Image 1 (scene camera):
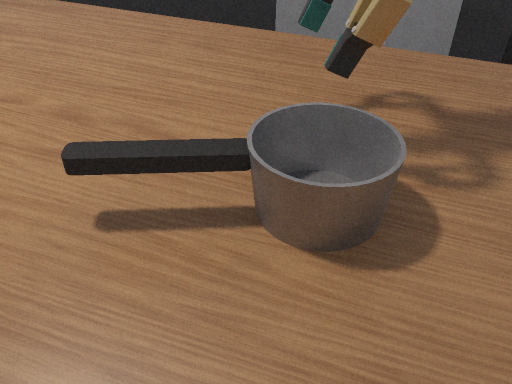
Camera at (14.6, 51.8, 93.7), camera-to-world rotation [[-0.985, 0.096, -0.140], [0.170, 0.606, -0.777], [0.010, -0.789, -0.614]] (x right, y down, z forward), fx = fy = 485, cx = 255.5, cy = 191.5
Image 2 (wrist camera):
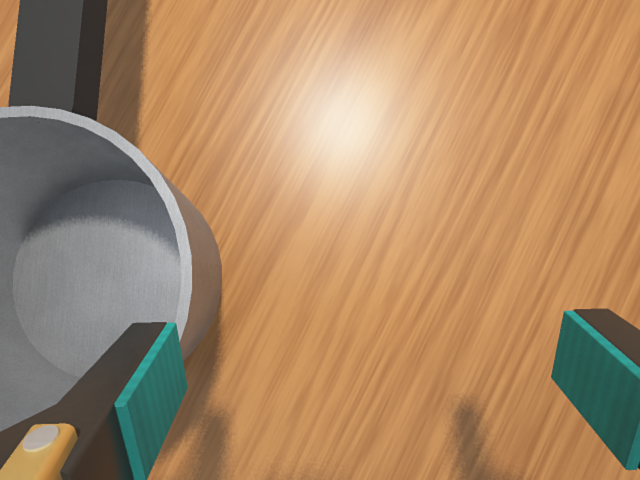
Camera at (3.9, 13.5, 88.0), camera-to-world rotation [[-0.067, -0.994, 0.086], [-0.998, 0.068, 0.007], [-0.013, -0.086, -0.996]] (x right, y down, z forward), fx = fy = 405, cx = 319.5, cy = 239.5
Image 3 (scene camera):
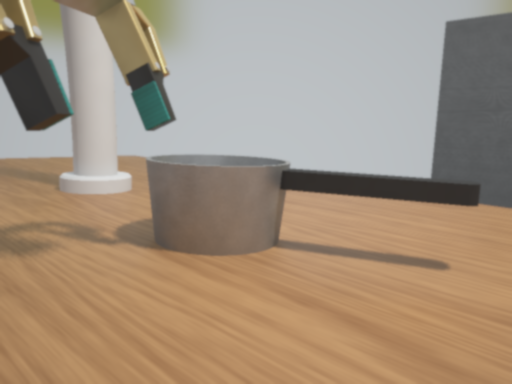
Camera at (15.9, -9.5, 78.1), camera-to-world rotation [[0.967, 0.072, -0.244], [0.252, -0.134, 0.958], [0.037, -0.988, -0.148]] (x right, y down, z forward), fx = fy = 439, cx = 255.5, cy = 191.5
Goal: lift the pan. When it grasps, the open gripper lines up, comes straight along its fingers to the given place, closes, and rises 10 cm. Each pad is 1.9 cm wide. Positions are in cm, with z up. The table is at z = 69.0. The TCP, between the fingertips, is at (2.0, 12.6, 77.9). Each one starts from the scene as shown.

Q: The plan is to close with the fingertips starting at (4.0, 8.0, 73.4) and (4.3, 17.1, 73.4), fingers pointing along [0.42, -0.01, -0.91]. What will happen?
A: A finger hits the pan on the way in.

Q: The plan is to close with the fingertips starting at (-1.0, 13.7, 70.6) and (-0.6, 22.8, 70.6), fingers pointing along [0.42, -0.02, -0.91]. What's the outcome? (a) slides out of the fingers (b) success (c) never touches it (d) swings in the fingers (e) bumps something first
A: e

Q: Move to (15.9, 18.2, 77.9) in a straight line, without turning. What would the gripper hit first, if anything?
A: Nothing

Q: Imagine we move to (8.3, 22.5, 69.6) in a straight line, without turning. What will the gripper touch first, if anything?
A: The pan
